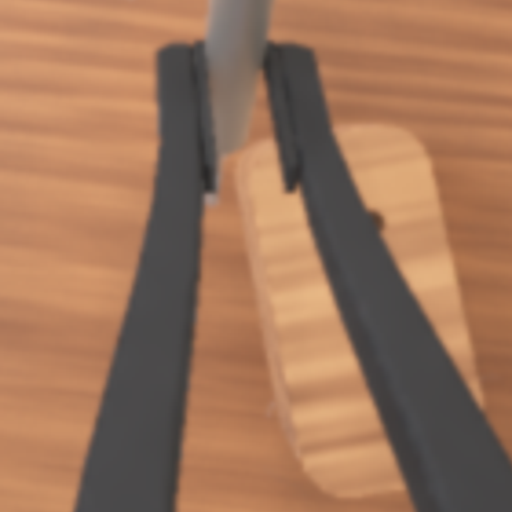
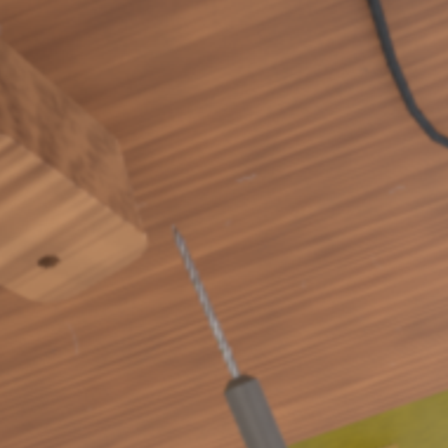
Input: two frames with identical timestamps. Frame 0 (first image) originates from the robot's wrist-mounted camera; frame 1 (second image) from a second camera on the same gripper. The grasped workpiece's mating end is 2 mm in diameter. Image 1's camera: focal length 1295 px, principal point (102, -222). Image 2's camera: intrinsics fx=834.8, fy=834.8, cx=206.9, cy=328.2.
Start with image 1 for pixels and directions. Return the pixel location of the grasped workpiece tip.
(210, 206)
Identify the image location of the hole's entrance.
(371, 223)
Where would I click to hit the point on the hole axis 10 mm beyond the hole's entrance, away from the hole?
(383, 229)
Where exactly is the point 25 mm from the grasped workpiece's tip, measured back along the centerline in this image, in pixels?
(217, 158)
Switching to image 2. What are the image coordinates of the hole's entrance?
(48, 262)
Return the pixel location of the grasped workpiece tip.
(172, 225)
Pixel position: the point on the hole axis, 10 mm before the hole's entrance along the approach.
(57, 299)
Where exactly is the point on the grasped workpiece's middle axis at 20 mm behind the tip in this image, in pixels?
(207, 308)
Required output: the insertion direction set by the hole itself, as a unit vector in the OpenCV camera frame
[-0.27, -0.85, 0.45]
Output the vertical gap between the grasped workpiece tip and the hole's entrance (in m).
0.0025
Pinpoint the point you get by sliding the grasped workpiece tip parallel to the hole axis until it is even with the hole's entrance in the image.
(170, 216)
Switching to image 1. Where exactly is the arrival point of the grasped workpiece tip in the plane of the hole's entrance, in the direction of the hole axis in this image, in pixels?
(209, 205)
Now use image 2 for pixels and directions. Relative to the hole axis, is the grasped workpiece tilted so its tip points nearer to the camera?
yes
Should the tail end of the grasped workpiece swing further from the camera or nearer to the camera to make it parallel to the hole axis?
nearer
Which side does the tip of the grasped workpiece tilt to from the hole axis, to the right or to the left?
left
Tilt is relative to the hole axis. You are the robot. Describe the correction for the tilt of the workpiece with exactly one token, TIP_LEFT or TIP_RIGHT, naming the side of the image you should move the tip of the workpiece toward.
TIP_RIGHT
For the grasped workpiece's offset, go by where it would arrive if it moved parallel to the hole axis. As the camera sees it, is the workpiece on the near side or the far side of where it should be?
the near side
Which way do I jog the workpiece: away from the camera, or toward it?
away
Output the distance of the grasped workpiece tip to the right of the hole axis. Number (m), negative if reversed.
0.0288
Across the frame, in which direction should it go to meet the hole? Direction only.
left
